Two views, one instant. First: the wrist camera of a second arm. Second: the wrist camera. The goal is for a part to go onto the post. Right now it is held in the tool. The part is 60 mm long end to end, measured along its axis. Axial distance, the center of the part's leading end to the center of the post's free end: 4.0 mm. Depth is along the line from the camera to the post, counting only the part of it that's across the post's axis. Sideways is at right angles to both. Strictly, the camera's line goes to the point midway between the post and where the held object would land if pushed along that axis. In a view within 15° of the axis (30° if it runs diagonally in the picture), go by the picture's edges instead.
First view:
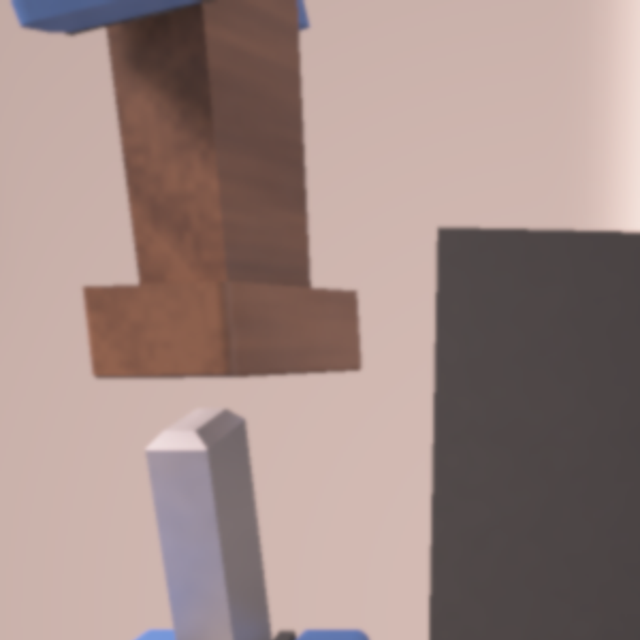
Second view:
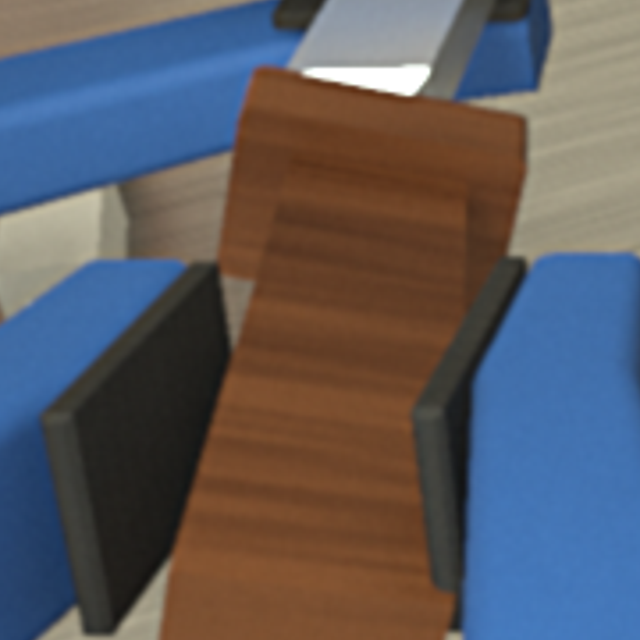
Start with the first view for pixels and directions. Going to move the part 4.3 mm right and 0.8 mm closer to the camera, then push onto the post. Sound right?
No. That move goes the wrong way. Tilt the part's rear end 2 degrees left and 9 degrees closer to the camera, pivoting on its leading end. Twist it 18 degrees counterclockwise, as seen from its rear end. Shift the part 4.3 mm left and 0.8 mm closer to the camera. Then guide it straight on.
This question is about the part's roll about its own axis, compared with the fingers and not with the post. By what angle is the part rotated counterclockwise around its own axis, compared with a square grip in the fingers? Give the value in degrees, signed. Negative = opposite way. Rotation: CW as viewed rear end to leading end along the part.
-18
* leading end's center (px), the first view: [236, 374]
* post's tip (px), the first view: [196, 419]
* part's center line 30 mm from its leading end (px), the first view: [208, 44]
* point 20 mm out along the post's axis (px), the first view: [166, 203]
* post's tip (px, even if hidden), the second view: [357, 108]
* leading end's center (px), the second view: [379, 169]
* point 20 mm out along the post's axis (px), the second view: [293, 231]
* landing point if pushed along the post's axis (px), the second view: [390, 146]
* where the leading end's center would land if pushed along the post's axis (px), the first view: [241, 414]
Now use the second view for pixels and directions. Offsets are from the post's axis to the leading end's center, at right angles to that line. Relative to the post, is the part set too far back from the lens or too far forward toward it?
Too far back from the lens, 2.1 mm.
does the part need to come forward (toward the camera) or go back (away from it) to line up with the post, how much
forward, 2.1 mm
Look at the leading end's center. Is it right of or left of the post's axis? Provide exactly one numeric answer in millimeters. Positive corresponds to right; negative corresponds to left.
+3.9
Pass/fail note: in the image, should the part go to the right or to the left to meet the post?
To the left
